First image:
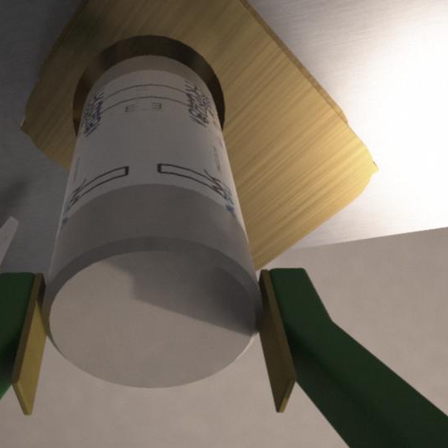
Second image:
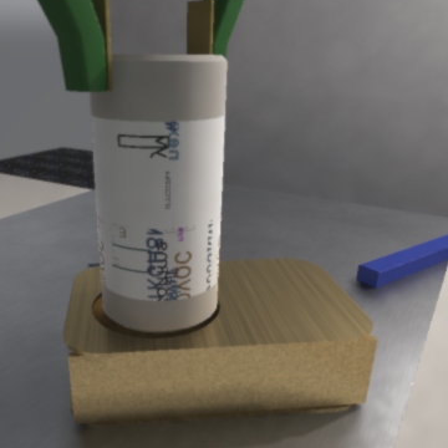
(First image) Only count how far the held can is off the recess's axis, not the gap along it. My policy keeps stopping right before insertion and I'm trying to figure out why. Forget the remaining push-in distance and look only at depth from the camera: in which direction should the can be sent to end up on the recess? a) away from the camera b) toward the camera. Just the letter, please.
b

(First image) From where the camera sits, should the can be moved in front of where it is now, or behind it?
in front
